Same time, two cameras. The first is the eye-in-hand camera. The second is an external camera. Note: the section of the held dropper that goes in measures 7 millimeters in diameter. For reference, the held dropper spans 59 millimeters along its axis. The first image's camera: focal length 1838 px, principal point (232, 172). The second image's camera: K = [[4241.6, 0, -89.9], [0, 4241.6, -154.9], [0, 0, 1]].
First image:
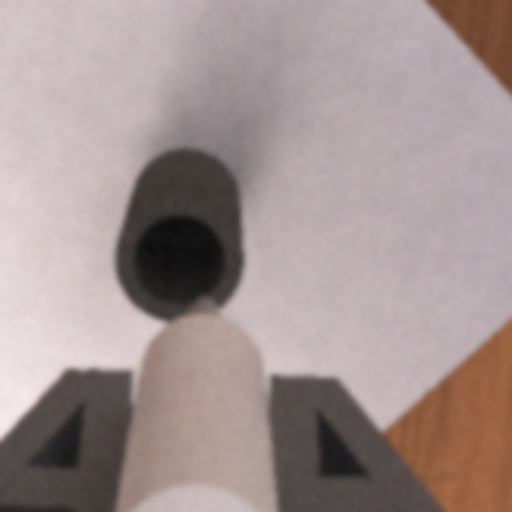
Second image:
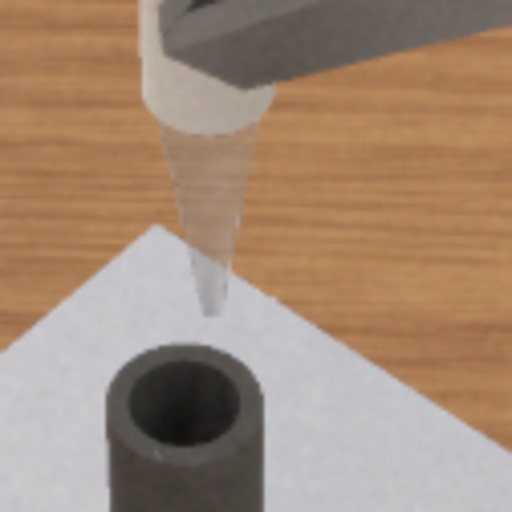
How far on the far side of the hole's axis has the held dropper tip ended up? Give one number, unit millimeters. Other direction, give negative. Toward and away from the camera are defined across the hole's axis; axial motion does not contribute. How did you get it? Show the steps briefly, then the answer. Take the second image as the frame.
Tip at (212, 309), hole at (184, 403)
Gap along the axis ≈ 6.9 mm
Pushed straight in, it lands at (213, 376)
Its miss has a component of 26.3 px further from the camera
Scale that way ≈ 11.16 px/mm
Offset = 26.3 / 11.16 = 2.4 mm
Final answer: 2.4
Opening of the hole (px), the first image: (179, 260)
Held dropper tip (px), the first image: (204, 305)
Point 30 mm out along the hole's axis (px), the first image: (169, 348)
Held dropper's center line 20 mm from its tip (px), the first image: (202, 369)
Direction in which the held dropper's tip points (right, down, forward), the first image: [-0.01, -0.15, 0.99]
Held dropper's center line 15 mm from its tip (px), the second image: (209, 157)
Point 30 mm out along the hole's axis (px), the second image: (176, 96)
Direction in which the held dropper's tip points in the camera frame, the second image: [0.06, 0.74, 0.67]
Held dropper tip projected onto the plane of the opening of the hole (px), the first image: (205, 286)
